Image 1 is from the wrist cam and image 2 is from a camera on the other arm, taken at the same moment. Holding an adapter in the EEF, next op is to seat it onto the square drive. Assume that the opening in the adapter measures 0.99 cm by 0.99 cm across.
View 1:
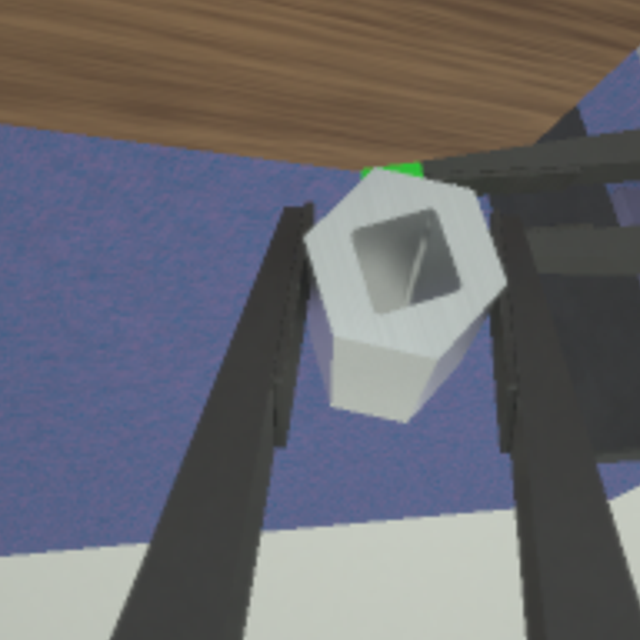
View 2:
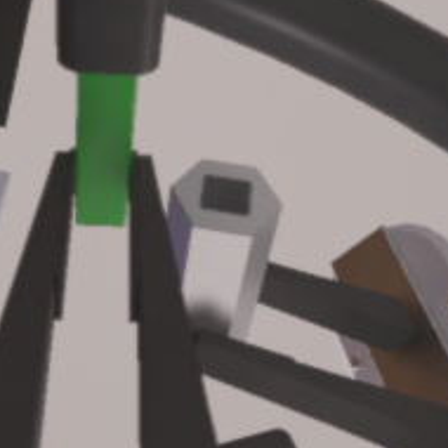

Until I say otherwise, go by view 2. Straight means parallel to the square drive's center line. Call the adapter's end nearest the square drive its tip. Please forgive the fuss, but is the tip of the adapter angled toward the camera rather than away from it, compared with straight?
No
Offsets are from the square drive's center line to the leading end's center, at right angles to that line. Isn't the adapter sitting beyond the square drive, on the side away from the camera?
Yes
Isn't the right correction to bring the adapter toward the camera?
Yes
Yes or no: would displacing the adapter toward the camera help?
Yes
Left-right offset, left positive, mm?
-23.6 mm
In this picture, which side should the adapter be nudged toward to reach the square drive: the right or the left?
It should be nudged toward the left.
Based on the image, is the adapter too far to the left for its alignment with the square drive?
No
